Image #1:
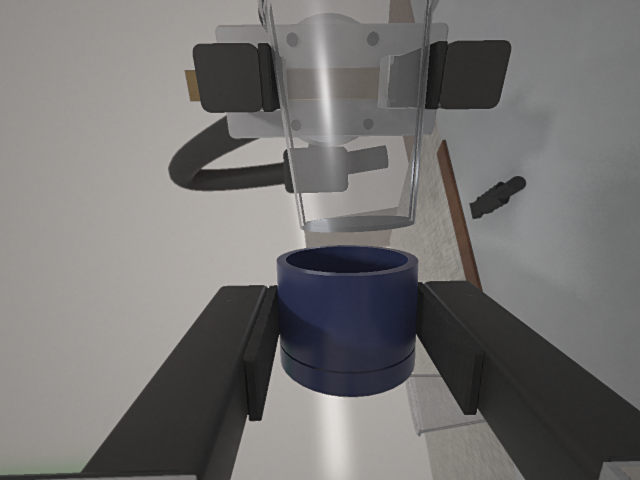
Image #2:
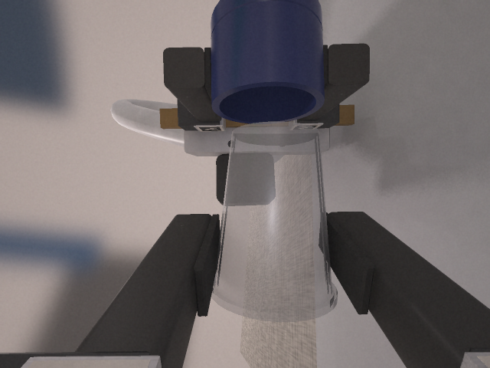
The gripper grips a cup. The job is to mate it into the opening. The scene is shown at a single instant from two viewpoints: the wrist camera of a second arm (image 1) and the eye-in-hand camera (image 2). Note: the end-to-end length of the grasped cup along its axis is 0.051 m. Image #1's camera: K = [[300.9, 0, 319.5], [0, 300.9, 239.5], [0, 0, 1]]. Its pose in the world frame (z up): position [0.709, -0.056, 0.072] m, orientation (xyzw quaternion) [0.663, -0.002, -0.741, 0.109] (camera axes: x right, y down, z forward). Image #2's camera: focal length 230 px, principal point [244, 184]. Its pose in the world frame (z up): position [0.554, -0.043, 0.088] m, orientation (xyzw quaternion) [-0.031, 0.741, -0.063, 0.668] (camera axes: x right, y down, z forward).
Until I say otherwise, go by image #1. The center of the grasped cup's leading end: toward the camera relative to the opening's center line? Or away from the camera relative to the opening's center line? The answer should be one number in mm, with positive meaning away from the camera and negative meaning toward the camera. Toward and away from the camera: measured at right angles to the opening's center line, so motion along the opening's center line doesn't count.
-0.9
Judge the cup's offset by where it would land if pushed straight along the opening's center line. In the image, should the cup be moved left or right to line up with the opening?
Left
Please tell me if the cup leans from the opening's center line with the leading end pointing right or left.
right
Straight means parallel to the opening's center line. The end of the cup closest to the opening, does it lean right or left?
It leans right.
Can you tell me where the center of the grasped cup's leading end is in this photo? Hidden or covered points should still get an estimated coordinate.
[356, 224]
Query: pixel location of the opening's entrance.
[345, 257]
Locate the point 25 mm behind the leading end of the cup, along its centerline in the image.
[351, 123]
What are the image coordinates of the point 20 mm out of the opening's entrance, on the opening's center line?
[345, 181]
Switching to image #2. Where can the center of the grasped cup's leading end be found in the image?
[274, 134]
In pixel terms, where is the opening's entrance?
[266, 107]
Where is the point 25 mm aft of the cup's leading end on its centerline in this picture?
[273, 208]
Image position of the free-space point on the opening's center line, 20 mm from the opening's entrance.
[268, 166]
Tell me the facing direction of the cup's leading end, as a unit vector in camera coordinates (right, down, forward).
[0.03, -1.00, 0.04]
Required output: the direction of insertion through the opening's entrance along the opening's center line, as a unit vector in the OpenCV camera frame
[-0.02, -1.00, 0.04]
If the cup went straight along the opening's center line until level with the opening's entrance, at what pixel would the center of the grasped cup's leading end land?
[274, 109]
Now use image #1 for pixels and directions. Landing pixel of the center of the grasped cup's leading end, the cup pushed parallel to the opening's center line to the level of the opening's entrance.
[356, 257]
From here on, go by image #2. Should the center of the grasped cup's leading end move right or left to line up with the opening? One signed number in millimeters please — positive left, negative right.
+2.4
